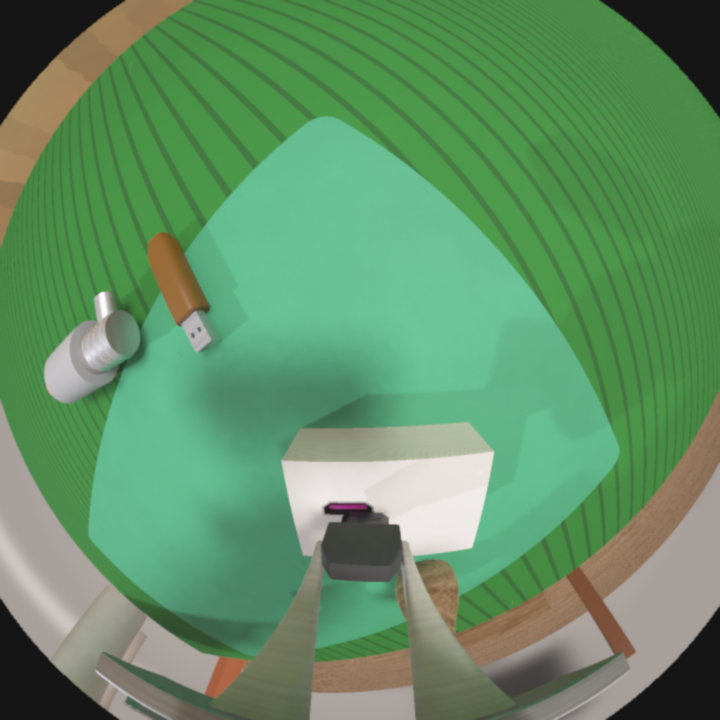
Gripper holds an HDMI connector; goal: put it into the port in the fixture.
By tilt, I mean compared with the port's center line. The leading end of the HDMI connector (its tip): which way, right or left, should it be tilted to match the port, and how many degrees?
Left, 3°
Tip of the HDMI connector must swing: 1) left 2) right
1
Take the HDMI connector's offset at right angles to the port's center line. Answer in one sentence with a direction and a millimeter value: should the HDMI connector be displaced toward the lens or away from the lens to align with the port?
It should be displaced 2.7 mm toward the lens.
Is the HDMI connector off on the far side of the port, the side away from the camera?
Yes
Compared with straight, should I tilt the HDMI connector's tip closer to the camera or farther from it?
Closer to the camera.
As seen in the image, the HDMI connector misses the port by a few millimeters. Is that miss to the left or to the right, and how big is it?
To the right, 5.5 mm
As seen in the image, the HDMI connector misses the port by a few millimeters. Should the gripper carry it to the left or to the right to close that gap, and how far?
To the left, 5.5 mm
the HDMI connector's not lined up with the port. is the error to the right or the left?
to the right
